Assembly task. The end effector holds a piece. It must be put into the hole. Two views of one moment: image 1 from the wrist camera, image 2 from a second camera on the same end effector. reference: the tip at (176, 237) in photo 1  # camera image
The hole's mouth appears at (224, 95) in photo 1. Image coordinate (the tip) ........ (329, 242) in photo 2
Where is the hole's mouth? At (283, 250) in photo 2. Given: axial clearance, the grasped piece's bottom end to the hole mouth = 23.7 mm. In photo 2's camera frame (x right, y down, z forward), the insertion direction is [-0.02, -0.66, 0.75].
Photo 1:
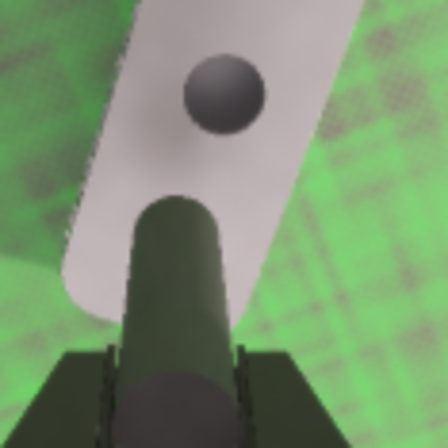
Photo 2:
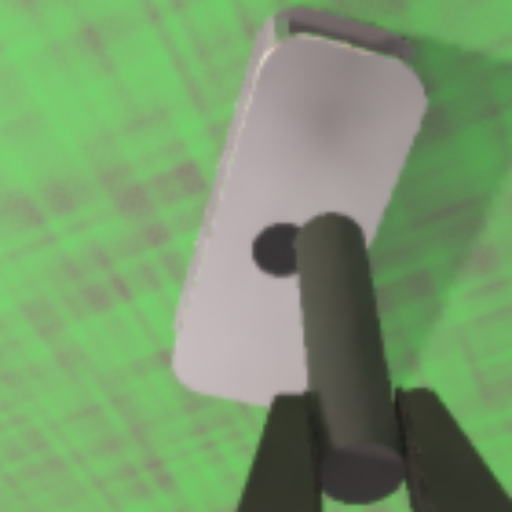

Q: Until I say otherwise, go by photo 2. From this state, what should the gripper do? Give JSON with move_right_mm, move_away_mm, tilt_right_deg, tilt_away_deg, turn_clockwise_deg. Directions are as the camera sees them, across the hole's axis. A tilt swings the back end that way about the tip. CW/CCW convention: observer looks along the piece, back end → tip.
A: {"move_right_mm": -9.5, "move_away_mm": 14.9, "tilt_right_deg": 0, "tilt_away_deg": -3, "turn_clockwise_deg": 0}
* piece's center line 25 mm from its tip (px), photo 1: (176, 298)
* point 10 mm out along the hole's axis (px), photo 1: (227, 111)
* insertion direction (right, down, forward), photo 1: [-0.01, -0.43, 0.90]
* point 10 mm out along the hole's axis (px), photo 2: (284, 276)
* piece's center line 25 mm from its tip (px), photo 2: (341, 324)
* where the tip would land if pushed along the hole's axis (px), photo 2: (322, 183)
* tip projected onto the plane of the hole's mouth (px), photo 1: (174, 186)
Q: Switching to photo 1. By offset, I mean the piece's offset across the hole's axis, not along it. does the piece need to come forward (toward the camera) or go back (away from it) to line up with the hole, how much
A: forward, 15 mm
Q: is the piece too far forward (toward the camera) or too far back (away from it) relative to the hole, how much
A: too far back, 15 mm
